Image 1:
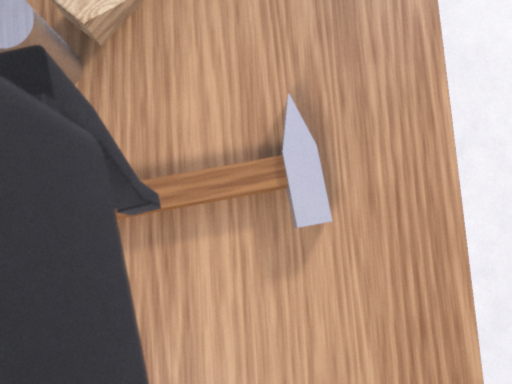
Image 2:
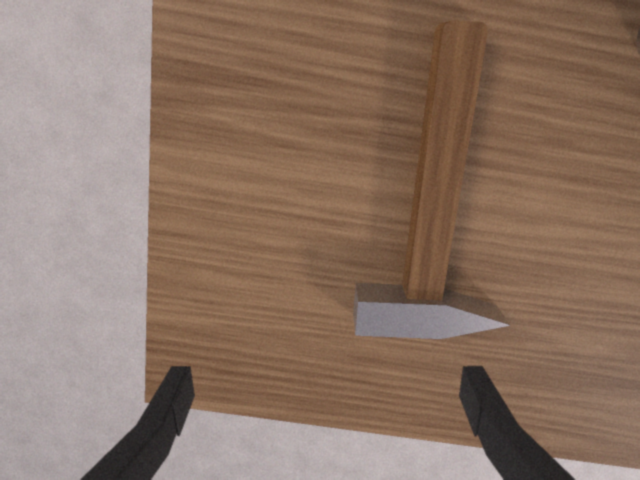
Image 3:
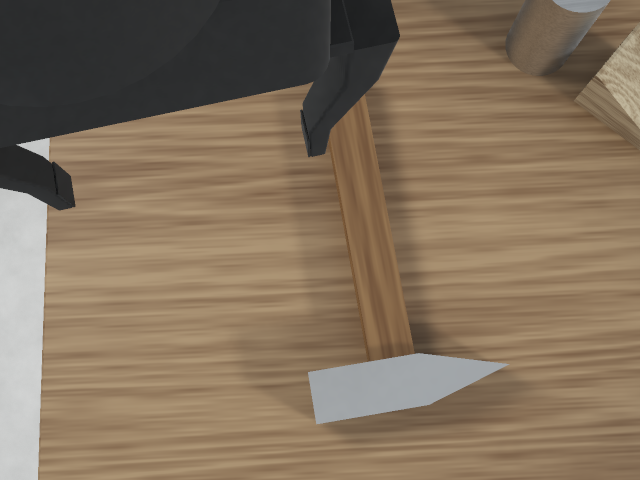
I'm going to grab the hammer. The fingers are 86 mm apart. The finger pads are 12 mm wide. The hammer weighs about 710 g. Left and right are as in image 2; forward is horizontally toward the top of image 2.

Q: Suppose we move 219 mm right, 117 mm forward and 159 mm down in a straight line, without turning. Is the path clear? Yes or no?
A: No
